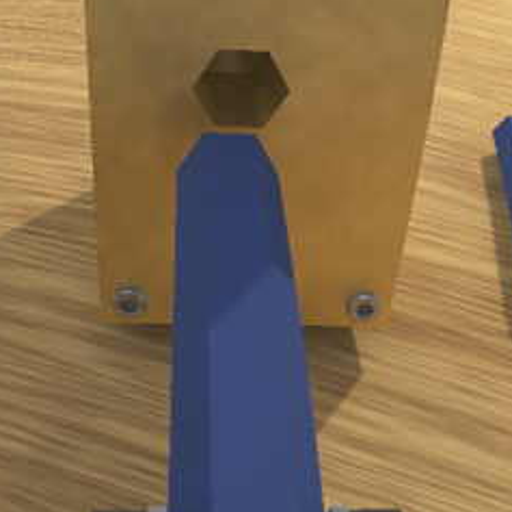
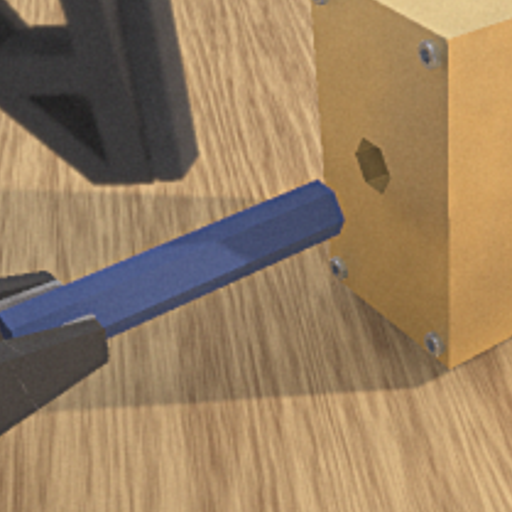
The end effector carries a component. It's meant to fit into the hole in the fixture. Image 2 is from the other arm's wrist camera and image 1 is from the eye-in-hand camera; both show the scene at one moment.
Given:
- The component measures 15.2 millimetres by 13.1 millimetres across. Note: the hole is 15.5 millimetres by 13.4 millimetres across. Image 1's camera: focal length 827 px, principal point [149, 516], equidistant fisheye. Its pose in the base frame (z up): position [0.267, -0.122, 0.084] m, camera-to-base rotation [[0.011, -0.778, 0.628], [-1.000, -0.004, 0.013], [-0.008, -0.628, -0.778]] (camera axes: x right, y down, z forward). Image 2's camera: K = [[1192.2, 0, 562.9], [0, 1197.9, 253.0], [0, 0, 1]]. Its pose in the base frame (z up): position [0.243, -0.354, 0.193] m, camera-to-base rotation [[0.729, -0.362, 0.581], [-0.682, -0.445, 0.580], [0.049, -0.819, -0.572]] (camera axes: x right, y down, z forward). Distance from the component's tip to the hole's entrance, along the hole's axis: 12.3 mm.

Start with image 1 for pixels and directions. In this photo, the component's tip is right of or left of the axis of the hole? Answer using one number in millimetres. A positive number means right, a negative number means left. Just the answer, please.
-4.3

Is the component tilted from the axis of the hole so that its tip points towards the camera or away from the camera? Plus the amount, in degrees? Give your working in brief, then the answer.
If it were straight, the component would be seen about 28° from end-on
It's seen about 30° from end-on
Its back end leans 30 - 28 = 2° away from the camera, so its tip points towards the camera
Final answer: towards, 2°

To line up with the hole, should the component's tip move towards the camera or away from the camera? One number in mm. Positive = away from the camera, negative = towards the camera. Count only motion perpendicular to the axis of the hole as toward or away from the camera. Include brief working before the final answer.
Image 1: tip at [227, 171], hole at [241, 89]
Image 2: tip at [328, 206], hole at [372, 166]
Let g be the gap along the axis, d the offset away from image 1's camera, and s the offset to the right in image 1
s ≈ -4.3 mm
In image 1 it looks 11.8 mm out along the axis: 0.38 g + 0.93 d + 0.04 s = 11.8
In image 2 it looks 14.2 mm out along the axis: 0.88 g + 0.2 d - 0.44 s = 14.2
Solving: g = 12.2 mm, d = 7.9 mm
Final answer: -7.9

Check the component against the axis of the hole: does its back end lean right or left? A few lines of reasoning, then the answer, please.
Tip at [227, 171]
50 mm back along its center line: [242, 414]
If it were straight, that would be at [256, 397]
The difference has a component of 17.2 px left
At about 9.58 px/mm, that's 17.2 / 9.58 = 1.8 mm
Its back end leans asin(1.8 / 50) = 2° that way, so its tip points right
Final answer: left
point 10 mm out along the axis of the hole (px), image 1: [246, 113]
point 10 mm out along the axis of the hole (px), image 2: [339, 178]
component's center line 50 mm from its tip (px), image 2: [145, 286]
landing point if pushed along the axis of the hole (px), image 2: [368, 190]
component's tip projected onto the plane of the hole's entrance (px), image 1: [222, 137]

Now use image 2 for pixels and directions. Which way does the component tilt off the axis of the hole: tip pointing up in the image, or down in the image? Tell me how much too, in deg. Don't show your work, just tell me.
up, 1°
